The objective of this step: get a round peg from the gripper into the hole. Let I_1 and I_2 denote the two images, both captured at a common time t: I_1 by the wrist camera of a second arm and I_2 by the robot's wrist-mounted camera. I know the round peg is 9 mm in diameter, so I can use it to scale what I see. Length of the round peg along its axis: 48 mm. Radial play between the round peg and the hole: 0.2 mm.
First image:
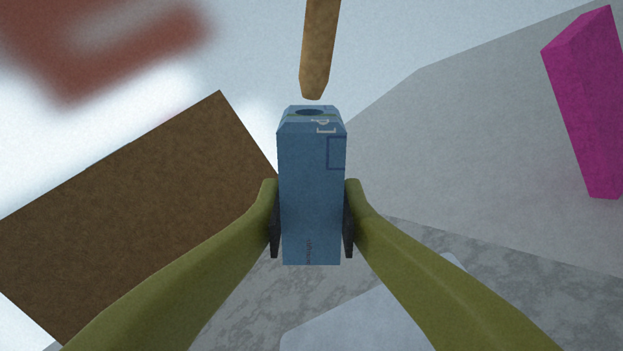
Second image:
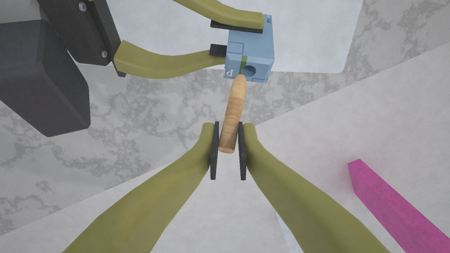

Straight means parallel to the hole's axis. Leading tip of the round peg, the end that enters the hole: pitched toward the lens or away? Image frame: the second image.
Toward the lens

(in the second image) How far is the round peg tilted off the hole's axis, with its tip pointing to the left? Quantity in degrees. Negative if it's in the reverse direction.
-7.0

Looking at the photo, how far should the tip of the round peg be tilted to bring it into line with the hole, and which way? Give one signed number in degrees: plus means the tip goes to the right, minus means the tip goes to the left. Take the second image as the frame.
-7.0°

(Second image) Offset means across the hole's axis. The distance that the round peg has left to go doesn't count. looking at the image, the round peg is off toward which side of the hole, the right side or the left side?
the left side
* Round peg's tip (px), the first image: (311, 97)
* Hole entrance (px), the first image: (309, 112)
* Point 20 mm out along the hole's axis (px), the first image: (309, 45)
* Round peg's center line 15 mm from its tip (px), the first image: (318, 44)
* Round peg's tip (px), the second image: (241, 77)
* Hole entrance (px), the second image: (248, 71)
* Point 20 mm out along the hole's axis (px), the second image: (247, 95)
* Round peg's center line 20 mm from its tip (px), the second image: (235, 104)
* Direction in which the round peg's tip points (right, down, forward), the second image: [0.20, -0.88, 0.43]
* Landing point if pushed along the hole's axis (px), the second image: (241, 71)
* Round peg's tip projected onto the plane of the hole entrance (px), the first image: (311, 115)
